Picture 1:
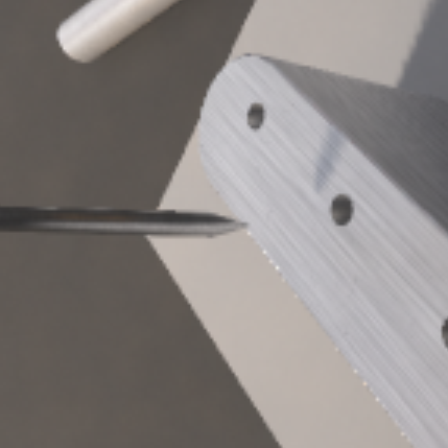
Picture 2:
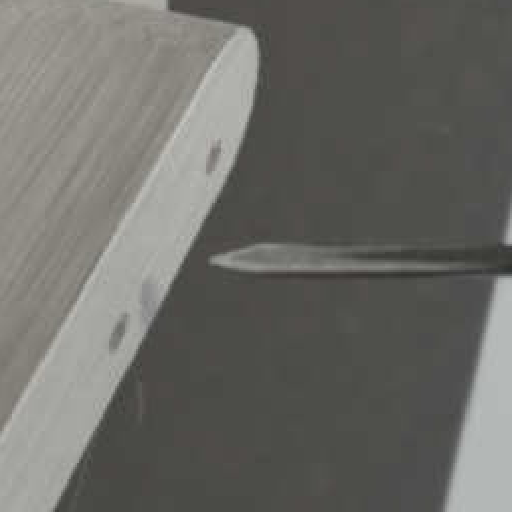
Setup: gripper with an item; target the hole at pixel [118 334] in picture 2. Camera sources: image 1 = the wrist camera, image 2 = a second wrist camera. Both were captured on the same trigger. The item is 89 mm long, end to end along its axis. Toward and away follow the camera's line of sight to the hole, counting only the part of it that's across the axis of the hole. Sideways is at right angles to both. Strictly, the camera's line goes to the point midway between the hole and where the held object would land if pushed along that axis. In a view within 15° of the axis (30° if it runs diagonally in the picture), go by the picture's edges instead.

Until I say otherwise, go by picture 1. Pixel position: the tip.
(247, 225)

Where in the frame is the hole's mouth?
(341, 209)

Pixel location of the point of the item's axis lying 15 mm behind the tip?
(119, 222)

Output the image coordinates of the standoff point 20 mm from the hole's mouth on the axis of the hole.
(178, 172)

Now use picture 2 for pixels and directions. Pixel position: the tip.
(211, 260)

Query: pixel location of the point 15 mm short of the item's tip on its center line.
(384, 260)

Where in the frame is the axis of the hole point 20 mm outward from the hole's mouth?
(350, 375)

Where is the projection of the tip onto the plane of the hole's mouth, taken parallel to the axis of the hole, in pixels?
(137, 246)

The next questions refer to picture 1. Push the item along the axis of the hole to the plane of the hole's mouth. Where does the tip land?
(296, 236)

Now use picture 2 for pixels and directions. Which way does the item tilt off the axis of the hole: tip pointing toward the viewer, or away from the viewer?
away

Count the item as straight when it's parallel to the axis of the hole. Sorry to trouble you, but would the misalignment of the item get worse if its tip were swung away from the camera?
Yes

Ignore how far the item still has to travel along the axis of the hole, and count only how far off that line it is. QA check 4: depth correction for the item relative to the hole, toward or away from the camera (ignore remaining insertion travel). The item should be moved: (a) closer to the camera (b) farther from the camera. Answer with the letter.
b

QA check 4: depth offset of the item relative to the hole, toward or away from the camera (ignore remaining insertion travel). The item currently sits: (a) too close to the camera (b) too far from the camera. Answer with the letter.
a

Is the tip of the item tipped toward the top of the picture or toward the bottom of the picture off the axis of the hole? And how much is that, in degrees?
10° down

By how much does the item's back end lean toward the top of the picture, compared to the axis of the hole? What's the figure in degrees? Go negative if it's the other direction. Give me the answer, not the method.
+10

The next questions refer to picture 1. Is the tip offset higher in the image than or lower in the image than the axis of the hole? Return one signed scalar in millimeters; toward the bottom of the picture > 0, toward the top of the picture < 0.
+4.1

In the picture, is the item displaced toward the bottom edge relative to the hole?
Yes

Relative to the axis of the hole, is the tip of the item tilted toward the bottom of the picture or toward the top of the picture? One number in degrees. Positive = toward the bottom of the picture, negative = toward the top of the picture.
-11

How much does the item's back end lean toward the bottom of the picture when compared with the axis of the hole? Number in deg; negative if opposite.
+11
